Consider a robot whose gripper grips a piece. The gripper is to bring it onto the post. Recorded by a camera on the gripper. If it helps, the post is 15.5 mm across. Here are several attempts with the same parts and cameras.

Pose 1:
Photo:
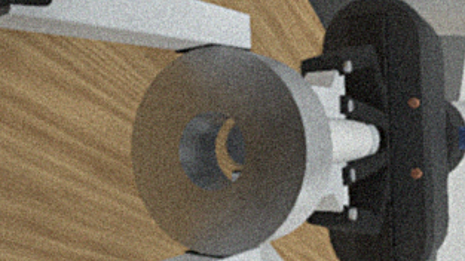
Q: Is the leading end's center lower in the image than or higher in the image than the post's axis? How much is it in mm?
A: Lower, 1.4 mm
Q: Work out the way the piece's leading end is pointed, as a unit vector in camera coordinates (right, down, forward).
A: [0.43, -0.01, 0.90]

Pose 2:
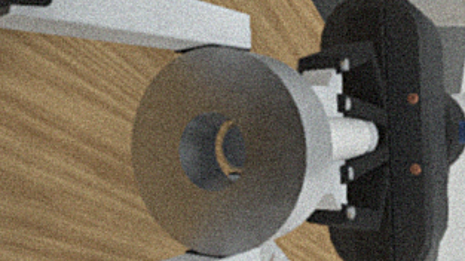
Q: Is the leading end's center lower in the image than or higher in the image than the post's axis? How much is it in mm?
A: Lower, 0.5 mm
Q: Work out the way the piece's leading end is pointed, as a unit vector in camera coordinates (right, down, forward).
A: [0.43, -0.04, 0.90]

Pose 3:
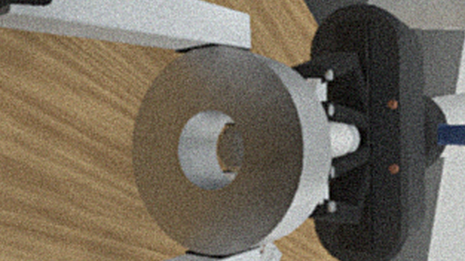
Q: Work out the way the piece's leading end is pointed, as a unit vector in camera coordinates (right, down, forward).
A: [0.45, 0.01, 0.89]
